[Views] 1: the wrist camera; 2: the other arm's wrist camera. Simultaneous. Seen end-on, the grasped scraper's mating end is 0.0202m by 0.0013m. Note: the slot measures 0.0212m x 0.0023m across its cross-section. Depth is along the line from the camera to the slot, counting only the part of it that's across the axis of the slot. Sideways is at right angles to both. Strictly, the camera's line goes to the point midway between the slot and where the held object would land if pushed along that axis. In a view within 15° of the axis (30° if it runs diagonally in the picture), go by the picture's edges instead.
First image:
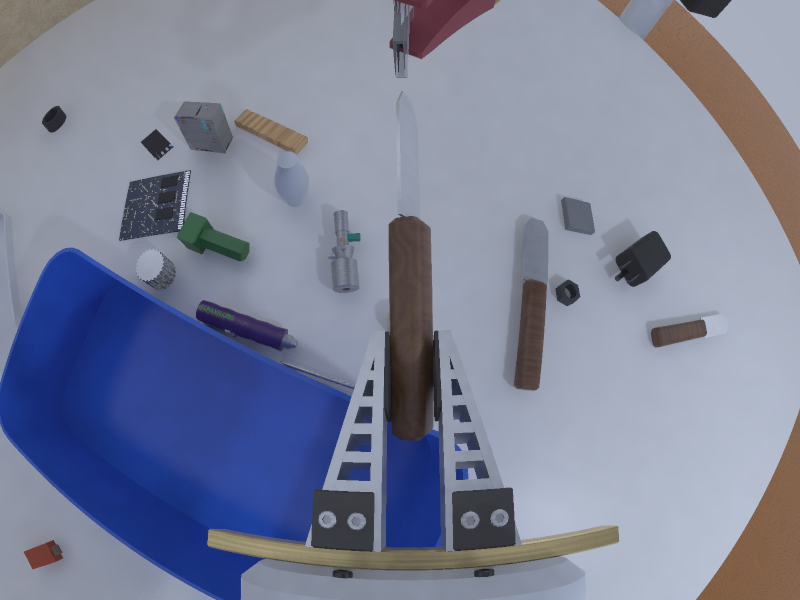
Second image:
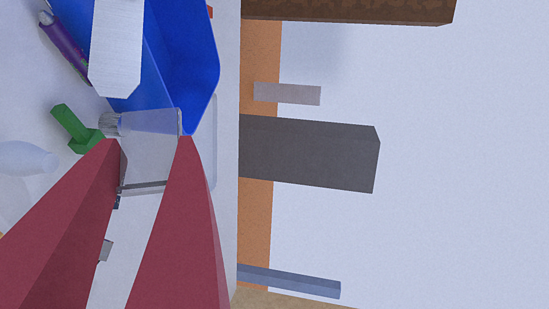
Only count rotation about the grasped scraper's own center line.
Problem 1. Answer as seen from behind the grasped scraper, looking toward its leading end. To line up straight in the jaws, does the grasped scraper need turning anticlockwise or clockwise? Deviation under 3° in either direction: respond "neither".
clockwise
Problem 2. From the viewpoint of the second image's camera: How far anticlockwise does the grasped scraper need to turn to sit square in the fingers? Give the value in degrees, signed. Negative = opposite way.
+20
